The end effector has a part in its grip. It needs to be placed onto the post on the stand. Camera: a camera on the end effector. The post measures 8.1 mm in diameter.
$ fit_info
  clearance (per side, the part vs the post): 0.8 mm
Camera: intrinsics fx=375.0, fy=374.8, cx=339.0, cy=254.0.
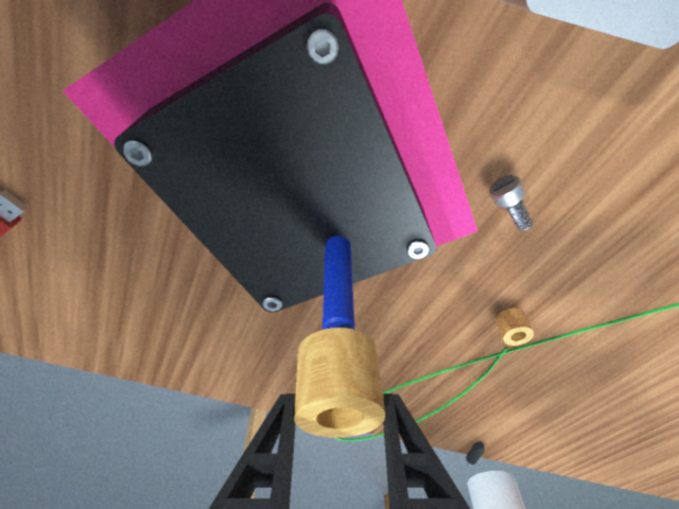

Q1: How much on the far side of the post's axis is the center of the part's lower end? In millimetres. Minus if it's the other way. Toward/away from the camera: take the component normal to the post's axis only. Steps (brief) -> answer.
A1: Leading end at (337, 350), post at (338, 330)
Gap along the axis ≈ 6.3 mm
Pushed straight on, it lands at (337, 329)
Its miss has a component of 0.3 px towards the camera
Scale that way ≈ 2.62 px/mm
Offset = 0.3 / 2.62 = 0.1 mm
Answer: -0.1
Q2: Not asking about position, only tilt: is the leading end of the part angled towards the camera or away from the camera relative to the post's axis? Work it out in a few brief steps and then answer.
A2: Leading end at (337, 350)
10 mm back along its center line: (339, 391)
If it were straight, that would be at (337, 390)
The difference has a component of 1.2 px away from the camera
At about 2.55 px/mm, that's 1.2 / 2.55 = 0.5 mm
Its tail end leans asin(0.5 / 10) = 3° that way, so its leading end points towards the camera
Answer: towards
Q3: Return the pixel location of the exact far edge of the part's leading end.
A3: (337, 371)
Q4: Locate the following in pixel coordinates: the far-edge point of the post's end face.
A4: (338, 338)
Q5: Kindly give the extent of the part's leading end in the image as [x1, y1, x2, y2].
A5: [298, 327, 376, 371]
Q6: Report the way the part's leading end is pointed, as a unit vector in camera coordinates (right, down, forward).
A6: [-0.03, -0.67, 0.74]
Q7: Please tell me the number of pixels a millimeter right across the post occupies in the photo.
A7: 4.1
